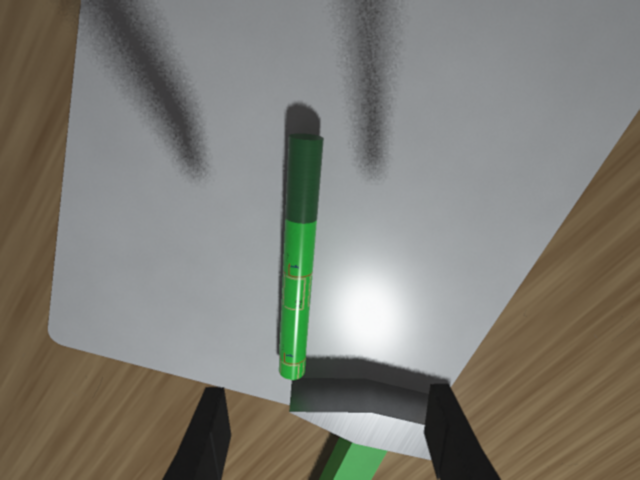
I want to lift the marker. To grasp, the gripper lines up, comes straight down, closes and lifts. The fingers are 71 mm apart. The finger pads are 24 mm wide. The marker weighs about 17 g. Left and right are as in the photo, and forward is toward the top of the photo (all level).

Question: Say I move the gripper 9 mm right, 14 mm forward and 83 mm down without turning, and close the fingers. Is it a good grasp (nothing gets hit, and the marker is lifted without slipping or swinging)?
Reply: Yes

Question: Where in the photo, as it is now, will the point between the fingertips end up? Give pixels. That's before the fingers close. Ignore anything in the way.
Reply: (341, 264)

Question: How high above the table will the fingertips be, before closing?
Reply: 7 mm
